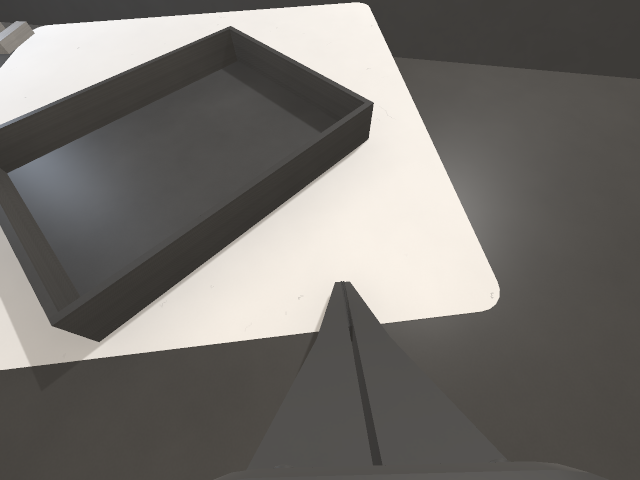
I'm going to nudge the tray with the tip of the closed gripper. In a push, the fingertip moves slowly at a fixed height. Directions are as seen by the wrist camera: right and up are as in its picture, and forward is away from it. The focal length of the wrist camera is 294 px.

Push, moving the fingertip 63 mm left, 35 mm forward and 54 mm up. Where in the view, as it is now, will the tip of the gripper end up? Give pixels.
(236, 191)

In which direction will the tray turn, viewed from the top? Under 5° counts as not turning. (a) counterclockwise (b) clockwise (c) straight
c

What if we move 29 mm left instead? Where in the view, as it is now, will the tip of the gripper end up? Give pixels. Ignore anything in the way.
(285, 287)
